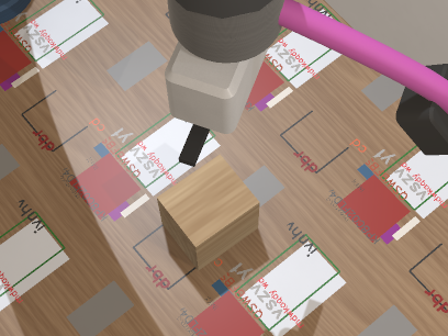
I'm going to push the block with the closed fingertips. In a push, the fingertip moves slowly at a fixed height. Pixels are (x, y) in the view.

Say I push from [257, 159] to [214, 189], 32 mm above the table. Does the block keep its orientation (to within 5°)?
No
